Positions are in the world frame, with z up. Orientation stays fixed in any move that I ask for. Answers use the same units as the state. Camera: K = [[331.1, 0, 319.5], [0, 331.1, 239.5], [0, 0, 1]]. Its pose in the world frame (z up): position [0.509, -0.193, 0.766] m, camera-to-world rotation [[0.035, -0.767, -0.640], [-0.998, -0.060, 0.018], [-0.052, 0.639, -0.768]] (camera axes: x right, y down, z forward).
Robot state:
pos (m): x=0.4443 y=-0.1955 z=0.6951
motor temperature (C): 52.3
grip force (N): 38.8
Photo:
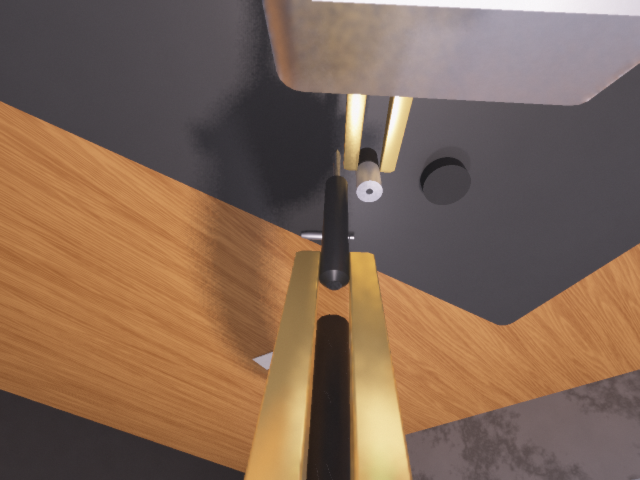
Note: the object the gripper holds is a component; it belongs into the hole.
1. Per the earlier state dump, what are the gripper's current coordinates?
x=0.4443 y=-0.1955 z=0.6951

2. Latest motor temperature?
52.3 C

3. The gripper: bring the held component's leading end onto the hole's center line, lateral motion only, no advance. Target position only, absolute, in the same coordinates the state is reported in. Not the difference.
x=0.4227 y=-0.2120 z=0.6940
